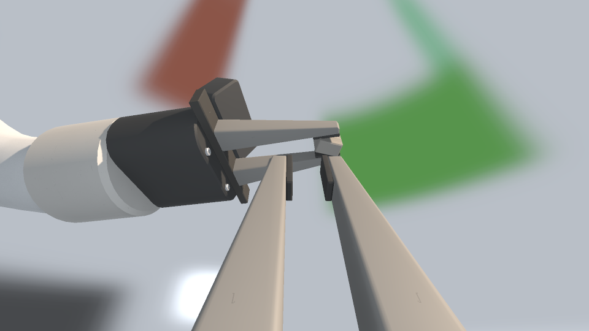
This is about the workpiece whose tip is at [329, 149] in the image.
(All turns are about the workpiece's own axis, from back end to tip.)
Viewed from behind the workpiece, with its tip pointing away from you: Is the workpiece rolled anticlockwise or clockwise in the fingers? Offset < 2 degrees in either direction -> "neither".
Anticlockwise
